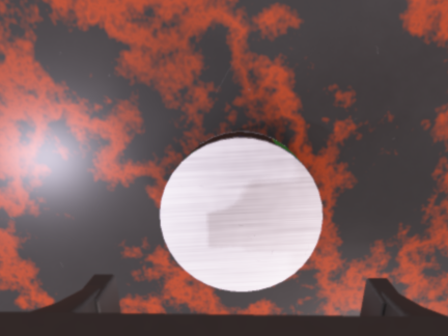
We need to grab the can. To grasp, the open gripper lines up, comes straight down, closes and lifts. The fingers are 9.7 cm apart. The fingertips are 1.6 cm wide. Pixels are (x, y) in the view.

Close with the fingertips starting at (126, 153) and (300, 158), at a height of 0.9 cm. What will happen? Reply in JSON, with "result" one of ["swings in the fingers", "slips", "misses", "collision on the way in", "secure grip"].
{"result": "collision on the way in"}
